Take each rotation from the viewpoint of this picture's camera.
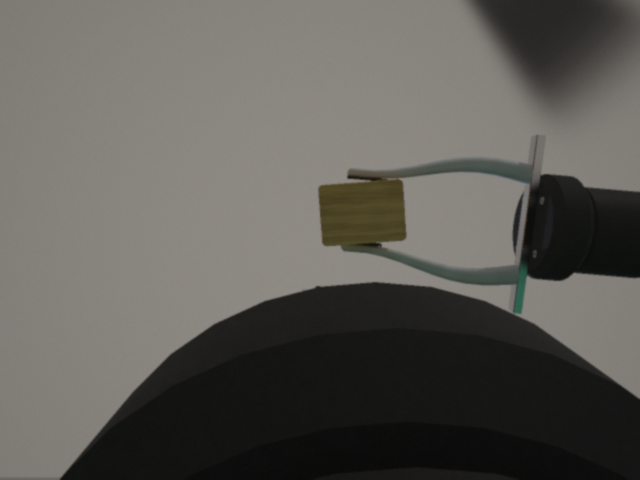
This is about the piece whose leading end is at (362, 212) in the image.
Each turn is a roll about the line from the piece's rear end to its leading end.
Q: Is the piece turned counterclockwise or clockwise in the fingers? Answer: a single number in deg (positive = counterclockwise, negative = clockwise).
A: 9
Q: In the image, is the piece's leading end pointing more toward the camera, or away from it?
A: toward
